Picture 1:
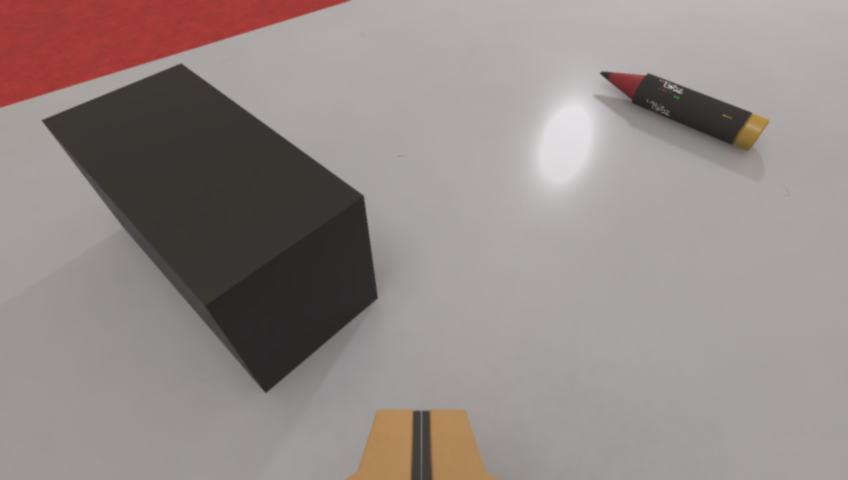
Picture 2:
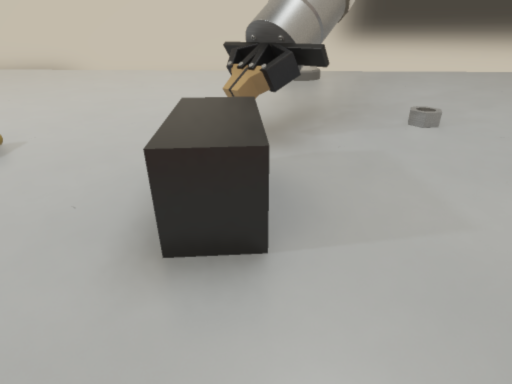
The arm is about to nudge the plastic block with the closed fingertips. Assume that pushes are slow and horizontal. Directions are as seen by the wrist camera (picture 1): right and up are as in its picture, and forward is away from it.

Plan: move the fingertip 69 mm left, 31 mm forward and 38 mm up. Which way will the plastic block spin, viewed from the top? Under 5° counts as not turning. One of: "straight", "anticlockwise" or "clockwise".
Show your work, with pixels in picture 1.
The push goes from (421, 450) to (188, 274).
In picture 1, it goes mostly left.
The center of mass is at (219, 214). Projected to the push's height, it's at (204, 183).
The push's line passes below the center of mass.
Pushing left, below the center of mass, turns it clockwise.
Answer: clockwise
